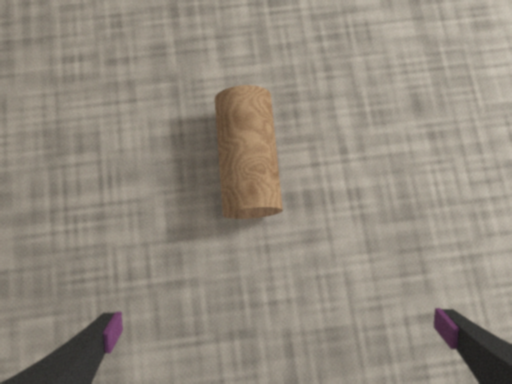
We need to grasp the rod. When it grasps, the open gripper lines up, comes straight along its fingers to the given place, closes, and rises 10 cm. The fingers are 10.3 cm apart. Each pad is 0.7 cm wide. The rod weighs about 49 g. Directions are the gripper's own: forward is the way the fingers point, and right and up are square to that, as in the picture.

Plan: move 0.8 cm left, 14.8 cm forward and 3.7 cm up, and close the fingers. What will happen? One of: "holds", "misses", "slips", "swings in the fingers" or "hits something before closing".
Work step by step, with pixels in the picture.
Open fingertips: [169, 153] and [332, 153]
Their height above the table: 1.9 cm
Way in: clear.
The fingers overlap it by 2.1 cm from their tips.
Width at the pads: 3.6 cm
Once gripped, the pads press on it about 5° from head-on.
Weight: about 49 g
Center of mass: [247, 154]
The pads can hold that.
Answer: holds

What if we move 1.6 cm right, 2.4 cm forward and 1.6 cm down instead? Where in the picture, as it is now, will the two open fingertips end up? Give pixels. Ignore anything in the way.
[183, 329] and [447, 326]

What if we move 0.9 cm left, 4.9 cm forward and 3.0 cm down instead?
[136, 329] and [366, 326]

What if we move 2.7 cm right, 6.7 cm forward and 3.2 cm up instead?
[216, 185] and [438, 184]

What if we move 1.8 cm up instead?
[119, 269] and [437, 266]

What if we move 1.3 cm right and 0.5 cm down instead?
[162, 334] and [470, 331]
